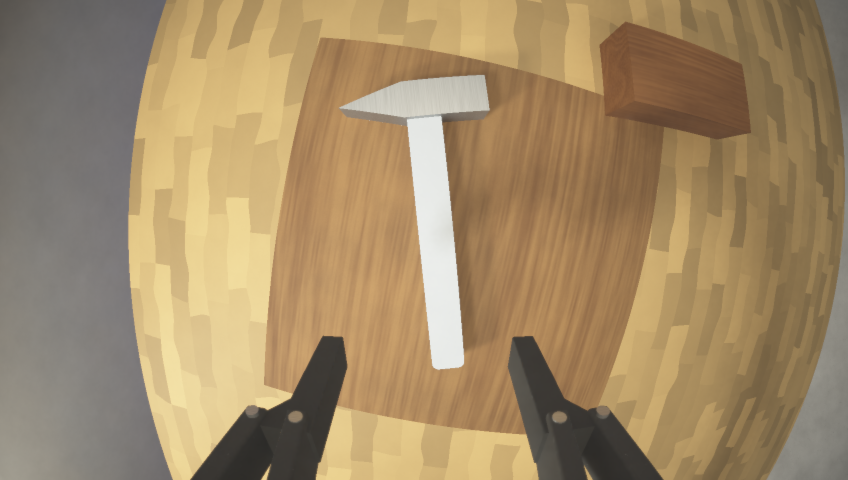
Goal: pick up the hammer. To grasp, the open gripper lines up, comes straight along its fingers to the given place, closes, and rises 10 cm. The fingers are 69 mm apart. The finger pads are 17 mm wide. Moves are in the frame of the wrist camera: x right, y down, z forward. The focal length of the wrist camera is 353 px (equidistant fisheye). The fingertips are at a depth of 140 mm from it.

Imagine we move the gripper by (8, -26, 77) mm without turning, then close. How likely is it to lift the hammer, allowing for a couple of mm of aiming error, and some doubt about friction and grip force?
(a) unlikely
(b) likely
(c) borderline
a

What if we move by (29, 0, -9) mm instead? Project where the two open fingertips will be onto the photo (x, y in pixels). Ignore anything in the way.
(414, 361) and (581, 354)

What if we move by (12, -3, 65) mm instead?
(388, 315) and (503, 314)
